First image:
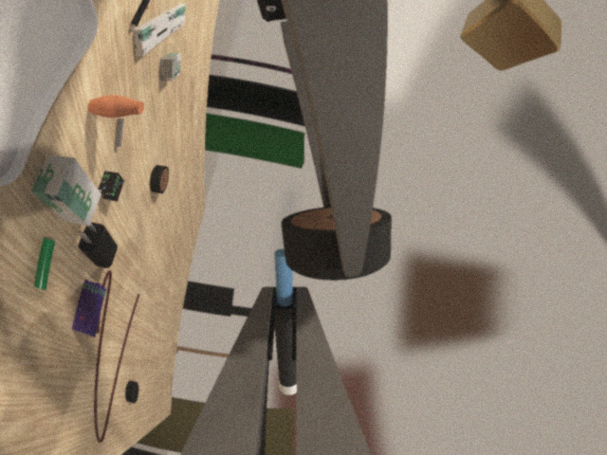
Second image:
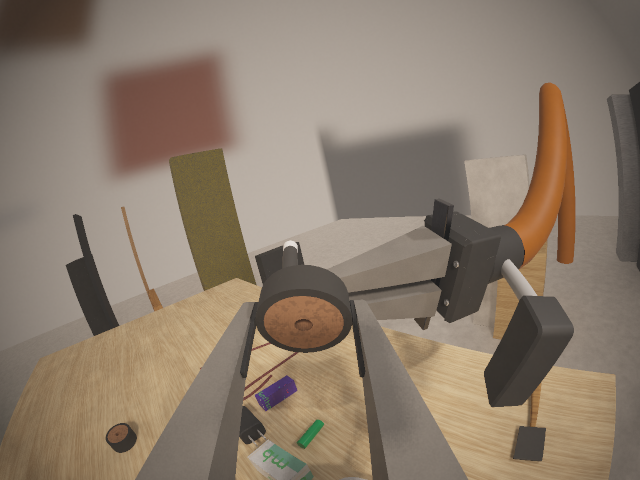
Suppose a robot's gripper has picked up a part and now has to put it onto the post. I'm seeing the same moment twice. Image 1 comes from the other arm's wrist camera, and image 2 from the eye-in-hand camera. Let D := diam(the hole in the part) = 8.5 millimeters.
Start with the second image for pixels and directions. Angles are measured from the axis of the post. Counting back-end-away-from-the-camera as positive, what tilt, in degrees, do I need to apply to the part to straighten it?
-5 degrees

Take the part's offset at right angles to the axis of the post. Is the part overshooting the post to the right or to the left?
right

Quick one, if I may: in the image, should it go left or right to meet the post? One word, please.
left

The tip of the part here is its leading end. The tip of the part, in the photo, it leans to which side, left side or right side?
right

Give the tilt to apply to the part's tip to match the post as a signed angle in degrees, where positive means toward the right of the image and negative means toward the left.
-3°

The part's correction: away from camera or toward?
Away from the camera.

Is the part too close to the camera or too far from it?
Too close

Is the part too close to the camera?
Yes.
